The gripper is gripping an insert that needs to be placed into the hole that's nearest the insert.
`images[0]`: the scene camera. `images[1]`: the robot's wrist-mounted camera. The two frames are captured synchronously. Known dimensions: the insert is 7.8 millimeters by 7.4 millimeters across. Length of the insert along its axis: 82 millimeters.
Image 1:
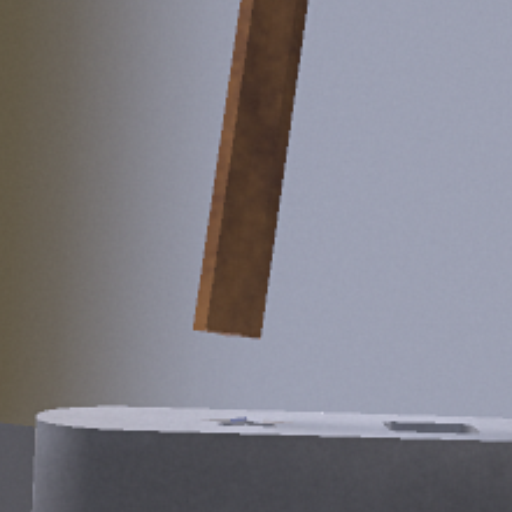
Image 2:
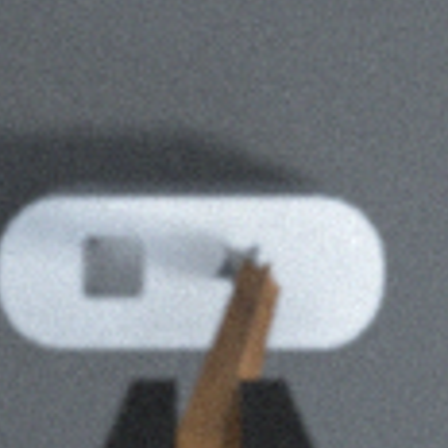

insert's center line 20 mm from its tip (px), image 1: [251, 162]
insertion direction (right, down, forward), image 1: [-0.05, 1.00, 0.01]
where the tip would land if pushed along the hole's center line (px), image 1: [223, 420]
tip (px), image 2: [258, 279]

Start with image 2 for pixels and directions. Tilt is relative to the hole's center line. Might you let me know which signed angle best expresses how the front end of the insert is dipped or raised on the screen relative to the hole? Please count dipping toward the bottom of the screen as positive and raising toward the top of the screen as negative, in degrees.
-7°
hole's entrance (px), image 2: [240, 268]

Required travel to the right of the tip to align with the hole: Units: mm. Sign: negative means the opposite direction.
-2.7
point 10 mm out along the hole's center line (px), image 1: [250, 334]
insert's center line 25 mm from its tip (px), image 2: [244, 321]
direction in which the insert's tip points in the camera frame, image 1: [-0.13, 0.99, -0.12]

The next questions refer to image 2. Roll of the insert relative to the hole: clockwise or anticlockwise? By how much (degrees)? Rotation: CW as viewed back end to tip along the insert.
0 degrees
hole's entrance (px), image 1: [246, 422]

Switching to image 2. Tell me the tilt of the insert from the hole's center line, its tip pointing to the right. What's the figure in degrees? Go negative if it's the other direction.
6
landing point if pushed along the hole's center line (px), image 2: [256, 271]
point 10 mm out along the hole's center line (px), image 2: [241, 275]
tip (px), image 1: [226, 334]
